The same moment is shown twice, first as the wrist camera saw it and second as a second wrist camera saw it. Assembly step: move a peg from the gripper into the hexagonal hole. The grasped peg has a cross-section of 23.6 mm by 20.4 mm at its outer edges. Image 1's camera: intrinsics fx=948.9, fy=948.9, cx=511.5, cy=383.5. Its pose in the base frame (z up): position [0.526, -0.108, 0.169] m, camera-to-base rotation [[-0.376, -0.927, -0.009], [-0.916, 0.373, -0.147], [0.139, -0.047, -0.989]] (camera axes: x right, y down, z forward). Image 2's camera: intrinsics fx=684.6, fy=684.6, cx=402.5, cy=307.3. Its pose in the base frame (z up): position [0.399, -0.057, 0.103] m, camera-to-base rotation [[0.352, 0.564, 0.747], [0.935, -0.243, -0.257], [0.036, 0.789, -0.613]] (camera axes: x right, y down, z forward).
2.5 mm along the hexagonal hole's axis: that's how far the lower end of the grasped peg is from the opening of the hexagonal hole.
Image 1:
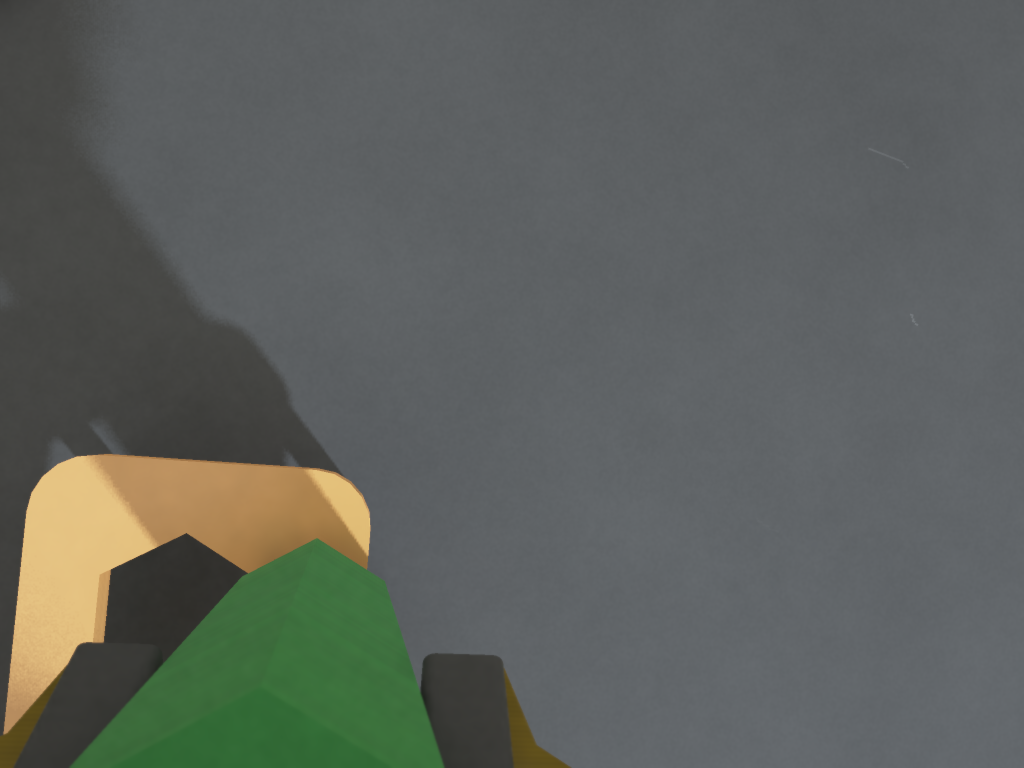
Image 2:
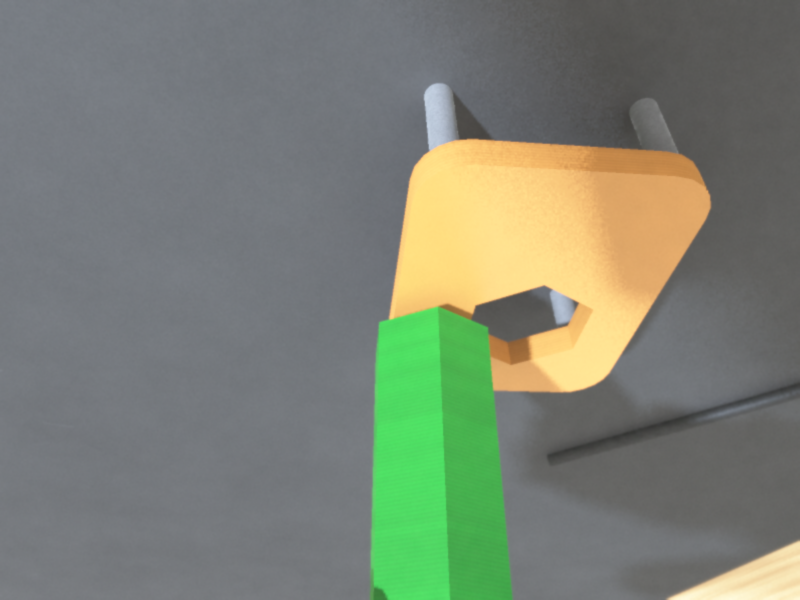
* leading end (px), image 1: (311, 619)
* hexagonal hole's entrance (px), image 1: (177, 625)
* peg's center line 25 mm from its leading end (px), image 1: (303, 654)
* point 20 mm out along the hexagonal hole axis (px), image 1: (144, 658)
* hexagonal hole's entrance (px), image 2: (526, 328)
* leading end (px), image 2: (430, 342)
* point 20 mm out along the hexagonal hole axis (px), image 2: (542, 418)
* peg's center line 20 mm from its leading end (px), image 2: (433, 436)
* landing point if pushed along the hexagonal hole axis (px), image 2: (429, 331)
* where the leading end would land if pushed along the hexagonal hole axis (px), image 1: (312, 616)
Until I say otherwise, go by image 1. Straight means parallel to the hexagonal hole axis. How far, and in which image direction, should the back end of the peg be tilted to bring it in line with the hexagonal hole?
2° to the left
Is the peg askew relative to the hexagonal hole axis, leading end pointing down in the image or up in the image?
down
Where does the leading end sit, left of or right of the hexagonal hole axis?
right
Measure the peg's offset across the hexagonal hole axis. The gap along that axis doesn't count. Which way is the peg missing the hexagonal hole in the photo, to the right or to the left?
It's missing it to the right.
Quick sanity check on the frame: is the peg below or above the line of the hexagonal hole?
Above
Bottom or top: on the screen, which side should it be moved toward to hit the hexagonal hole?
bottom
